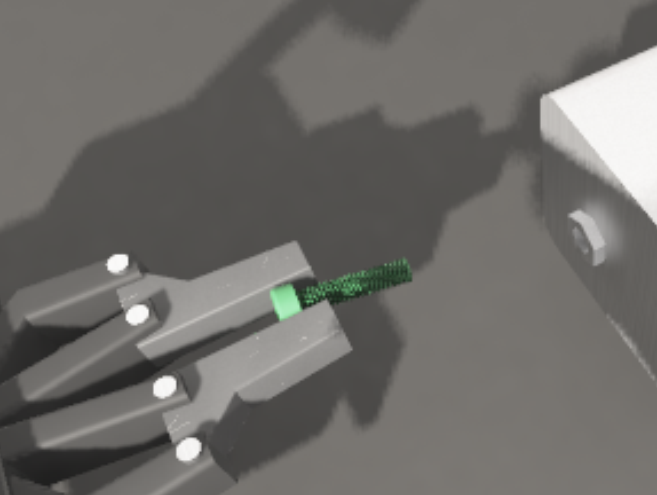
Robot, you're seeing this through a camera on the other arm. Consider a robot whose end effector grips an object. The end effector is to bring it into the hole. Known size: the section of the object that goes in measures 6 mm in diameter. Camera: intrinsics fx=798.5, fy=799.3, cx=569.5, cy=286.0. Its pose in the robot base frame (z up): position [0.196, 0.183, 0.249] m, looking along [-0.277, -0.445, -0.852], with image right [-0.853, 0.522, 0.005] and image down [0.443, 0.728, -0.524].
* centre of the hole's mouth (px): [580, 241]
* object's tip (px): [408, 269]
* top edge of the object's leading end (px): [404, 257]
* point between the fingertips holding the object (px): [324, 294]
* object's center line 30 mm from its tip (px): [276, 309]
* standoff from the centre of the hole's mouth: 42.0 mm
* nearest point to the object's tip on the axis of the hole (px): [430, 316]
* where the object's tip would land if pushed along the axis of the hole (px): [563, 195]
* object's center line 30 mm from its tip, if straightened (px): [284, 329]
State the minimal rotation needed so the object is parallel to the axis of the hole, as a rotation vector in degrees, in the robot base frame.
[0, 10, 4]
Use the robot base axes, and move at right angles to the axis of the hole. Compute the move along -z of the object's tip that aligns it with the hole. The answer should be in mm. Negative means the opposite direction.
9.3
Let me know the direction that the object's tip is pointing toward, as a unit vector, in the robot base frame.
[-0.98, 0.07, -0.17]
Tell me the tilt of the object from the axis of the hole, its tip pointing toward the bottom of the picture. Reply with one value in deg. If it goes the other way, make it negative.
8
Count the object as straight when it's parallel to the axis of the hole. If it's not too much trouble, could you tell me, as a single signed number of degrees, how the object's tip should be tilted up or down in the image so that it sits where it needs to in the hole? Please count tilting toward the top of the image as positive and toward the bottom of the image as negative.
+8°
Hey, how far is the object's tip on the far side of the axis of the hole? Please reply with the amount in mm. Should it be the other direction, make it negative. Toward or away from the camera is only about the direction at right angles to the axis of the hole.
-3.4
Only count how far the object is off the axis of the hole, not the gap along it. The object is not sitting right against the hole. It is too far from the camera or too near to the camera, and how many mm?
Too near to the camera, by 3.4 mm.
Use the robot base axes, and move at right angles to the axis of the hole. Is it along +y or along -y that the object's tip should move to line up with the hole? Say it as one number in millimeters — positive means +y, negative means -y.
8.5
